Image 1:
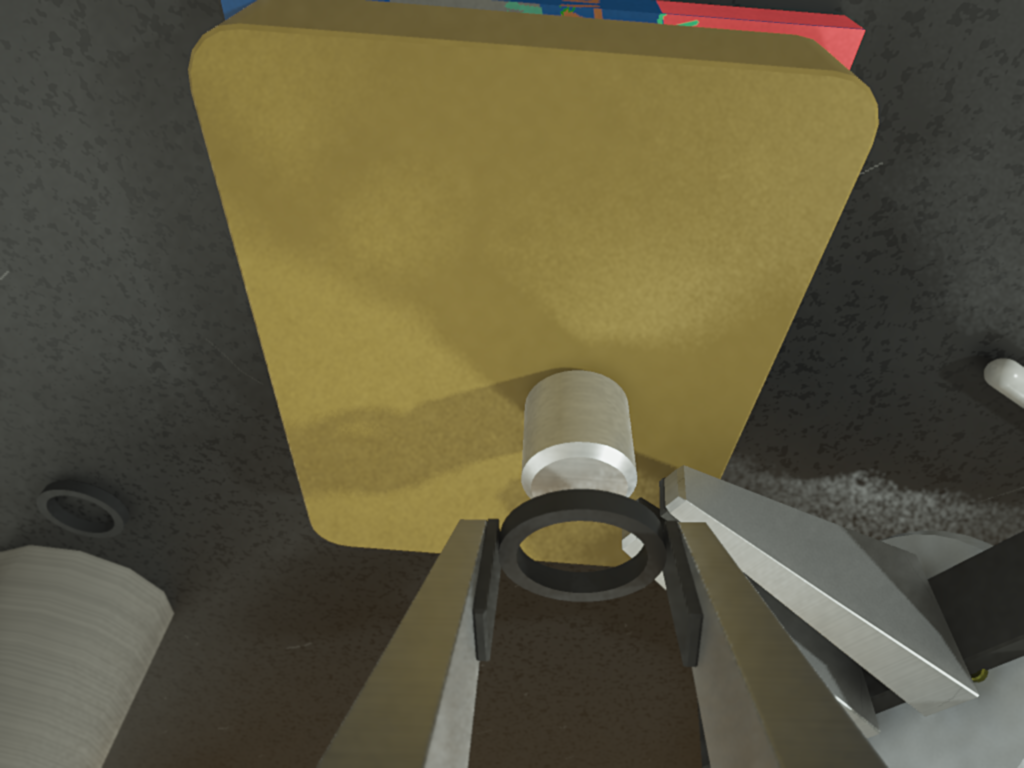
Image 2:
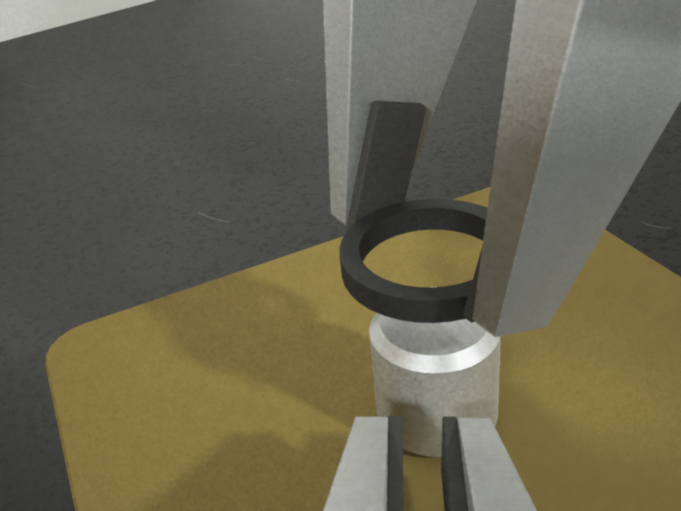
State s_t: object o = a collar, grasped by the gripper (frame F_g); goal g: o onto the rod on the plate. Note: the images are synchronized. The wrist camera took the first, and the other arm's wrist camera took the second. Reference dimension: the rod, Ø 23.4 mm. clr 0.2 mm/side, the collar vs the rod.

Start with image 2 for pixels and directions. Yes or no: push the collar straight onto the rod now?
Yes. It's lined up and straight, so guide it straight on.
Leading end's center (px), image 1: (580, 538)
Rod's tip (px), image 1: (579, 488)
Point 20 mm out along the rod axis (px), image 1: (582, 579)
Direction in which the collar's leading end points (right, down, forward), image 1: [0.05, -0.68, 0.74]
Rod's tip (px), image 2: (433, 319)
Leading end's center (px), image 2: (431, 267)
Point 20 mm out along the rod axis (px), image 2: (431, 223)
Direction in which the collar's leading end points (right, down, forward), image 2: [0.09, 0.83, 0.55]
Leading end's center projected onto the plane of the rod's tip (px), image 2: (432, 319)
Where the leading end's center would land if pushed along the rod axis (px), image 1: (579, 489)
